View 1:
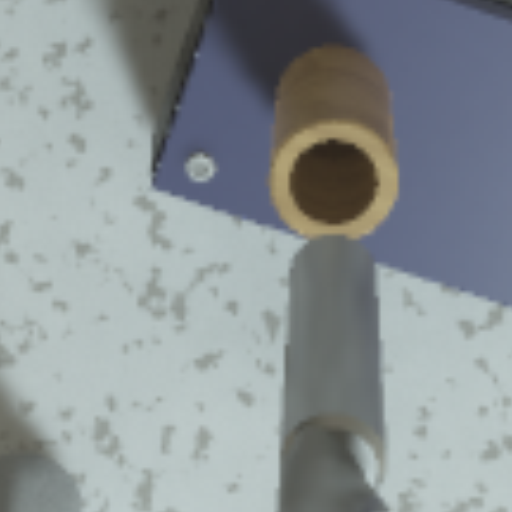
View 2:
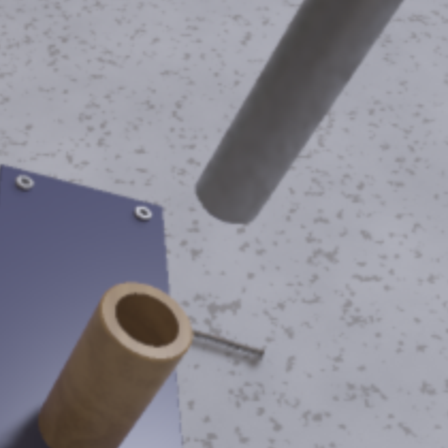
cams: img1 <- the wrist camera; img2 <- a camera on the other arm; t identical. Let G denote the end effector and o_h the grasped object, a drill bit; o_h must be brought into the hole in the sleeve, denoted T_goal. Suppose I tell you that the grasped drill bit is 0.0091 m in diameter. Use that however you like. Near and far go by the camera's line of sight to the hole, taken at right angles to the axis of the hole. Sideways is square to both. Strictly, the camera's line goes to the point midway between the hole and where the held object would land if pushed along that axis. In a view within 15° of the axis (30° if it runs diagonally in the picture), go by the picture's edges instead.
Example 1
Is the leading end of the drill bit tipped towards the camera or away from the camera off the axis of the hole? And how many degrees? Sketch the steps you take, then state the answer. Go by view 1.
If it were straight, the drill bit would be seen about 23° from end-on
It's seen about 23° from end-on
Its back end leans 23 - 23 = 0°
So: 0 degrees
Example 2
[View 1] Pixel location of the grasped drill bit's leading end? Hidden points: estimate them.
(333, 271)
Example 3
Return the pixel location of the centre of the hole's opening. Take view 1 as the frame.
(333, 182)
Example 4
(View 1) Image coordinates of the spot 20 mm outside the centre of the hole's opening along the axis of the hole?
(333, 248)
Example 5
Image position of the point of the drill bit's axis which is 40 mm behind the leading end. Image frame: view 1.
(333, 462)
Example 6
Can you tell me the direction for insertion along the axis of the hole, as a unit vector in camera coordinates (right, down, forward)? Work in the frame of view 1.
[0.00, -0.25, 0.97]
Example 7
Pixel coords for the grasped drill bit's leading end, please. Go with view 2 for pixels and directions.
(223, 203)
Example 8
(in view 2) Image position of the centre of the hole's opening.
(147, 319)
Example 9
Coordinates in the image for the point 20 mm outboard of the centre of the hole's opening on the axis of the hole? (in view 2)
(204, 228)
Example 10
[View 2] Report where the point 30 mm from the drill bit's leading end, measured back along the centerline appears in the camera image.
(348, 6)
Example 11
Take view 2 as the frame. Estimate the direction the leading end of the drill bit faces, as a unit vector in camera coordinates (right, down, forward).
[-0.29, 0.61, 0.74]
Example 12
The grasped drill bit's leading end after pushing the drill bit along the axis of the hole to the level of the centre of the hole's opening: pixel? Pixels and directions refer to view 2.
(150, 319)
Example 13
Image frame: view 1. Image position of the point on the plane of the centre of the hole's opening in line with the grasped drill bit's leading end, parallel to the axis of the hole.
(333, 187)
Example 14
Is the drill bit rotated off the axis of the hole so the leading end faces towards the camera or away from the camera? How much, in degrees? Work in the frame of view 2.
0 degrees
